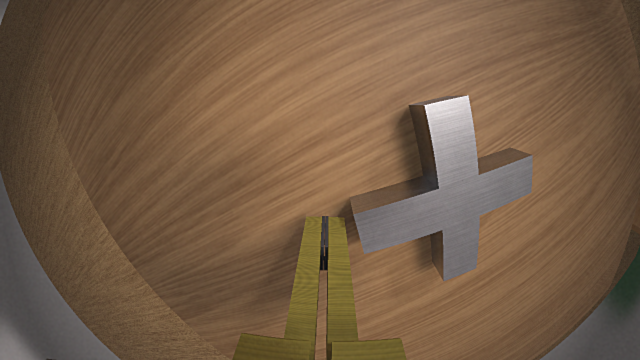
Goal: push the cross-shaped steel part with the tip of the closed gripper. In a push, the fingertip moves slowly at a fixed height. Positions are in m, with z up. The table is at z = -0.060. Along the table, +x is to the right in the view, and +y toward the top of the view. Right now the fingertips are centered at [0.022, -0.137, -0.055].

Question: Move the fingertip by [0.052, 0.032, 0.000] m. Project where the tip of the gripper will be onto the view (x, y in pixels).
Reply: [413, 178]

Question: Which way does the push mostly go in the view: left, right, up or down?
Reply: right

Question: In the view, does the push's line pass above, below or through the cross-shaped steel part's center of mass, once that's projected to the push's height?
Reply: Above it

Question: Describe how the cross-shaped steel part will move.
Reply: It slides, and turns clockwise by about 20° (seen from above).

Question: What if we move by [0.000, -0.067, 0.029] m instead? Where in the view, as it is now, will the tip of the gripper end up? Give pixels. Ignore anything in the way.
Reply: [323, 330]

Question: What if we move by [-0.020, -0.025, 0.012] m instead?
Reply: [292, 269]

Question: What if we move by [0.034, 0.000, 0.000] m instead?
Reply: [380, 226]
